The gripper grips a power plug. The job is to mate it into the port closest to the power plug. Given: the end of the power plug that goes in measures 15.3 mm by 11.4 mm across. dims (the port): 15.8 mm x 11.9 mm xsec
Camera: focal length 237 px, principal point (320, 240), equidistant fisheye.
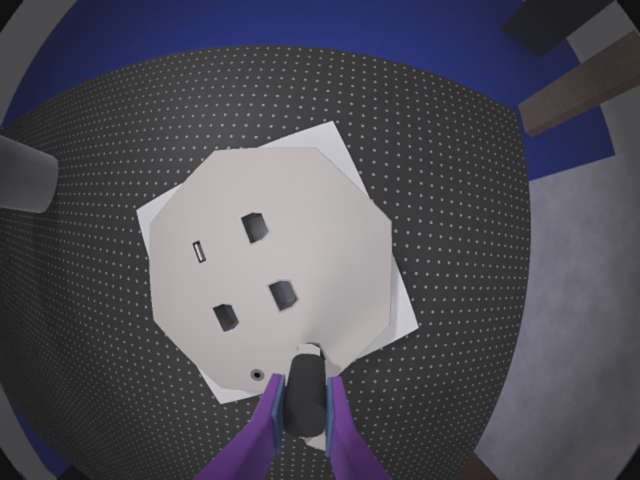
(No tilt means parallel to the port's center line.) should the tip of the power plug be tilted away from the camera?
yes
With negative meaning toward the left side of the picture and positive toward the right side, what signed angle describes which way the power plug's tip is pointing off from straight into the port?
+5°
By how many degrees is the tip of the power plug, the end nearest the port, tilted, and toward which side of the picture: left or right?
5° to the right
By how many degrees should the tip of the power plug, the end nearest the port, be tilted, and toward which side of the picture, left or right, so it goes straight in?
5° to the left
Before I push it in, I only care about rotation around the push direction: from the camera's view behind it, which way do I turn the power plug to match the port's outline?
Counterclockwise
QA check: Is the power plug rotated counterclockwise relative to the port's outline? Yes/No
No
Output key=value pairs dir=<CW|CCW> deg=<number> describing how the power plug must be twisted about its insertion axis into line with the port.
dir=CCW deg=25
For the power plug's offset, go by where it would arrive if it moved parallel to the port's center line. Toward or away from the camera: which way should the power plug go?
Away from the camera
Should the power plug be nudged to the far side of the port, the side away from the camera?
Yes
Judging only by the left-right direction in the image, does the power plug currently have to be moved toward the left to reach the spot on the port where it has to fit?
No
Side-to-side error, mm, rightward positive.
-1.9 mm
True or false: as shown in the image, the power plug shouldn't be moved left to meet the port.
True
